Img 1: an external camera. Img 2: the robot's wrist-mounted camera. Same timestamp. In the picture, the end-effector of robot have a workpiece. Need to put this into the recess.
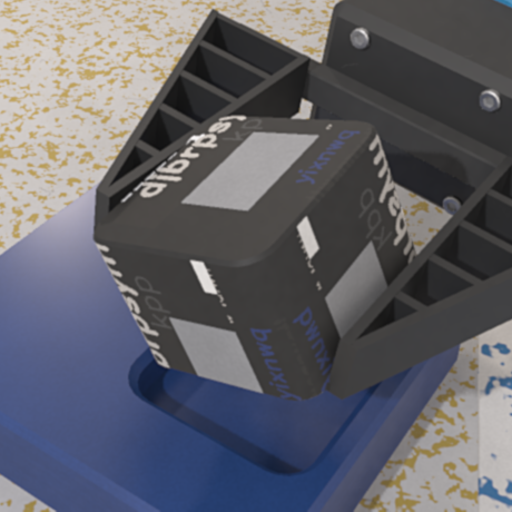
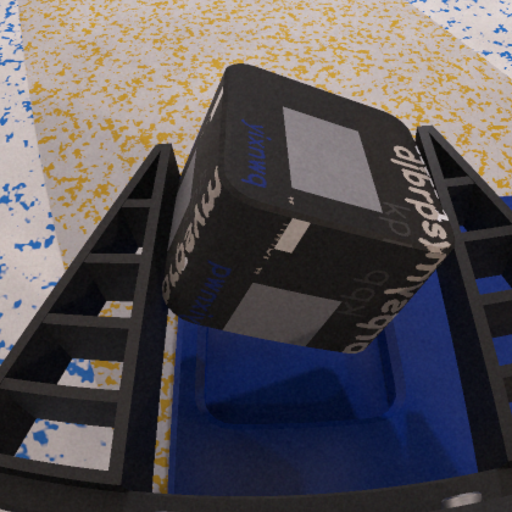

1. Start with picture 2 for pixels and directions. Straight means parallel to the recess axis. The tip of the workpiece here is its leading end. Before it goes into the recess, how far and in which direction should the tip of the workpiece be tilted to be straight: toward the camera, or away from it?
10° away from the camera
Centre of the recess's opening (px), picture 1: [265, 362]
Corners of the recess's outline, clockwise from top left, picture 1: [124, 381], [240, 269], [399, 344], [297, 478]
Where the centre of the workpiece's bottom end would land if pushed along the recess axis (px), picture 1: [281, 394]
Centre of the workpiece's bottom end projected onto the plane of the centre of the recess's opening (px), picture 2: [264, 317]
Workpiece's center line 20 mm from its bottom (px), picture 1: [254, 230]
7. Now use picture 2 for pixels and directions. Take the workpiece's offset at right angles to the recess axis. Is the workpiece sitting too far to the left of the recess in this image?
Yes
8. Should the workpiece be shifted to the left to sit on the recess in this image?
No
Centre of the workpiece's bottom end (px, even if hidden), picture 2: [268, 259]
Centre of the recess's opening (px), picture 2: [297, 336]
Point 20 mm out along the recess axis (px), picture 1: [268, 297]
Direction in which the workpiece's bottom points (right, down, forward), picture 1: [0.32, 0.82, 0.48]
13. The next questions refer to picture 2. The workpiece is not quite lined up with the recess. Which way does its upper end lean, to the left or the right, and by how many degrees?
To the right, 20°
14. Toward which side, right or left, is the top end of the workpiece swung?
right
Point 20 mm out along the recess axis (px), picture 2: [305, 294]
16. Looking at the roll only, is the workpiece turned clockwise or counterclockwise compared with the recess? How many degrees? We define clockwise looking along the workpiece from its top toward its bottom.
1 degree clockwise
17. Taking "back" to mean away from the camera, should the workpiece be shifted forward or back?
forward
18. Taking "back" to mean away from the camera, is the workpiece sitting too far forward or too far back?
too far back
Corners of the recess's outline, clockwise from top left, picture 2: [208, 264], [373, 261], [402, 411], [202, 420]
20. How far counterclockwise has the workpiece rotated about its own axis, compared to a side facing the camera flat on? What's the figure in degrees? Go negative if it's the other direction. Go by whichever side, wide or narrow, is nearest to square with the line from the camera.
24
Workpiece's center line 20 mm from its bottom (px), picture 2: [307, 193]
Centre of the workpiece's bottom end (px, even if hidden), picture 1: [287, 309]
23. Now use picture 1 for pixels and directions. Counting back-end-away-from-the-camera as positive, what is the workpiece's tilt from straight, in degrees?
6 degrees
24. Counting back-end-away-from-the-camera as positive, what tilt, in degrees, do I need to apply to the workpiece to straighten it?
-6 degrees
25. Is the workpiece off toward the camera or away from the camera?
toward the camera
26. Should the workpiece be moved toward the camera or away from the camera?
away from the camera
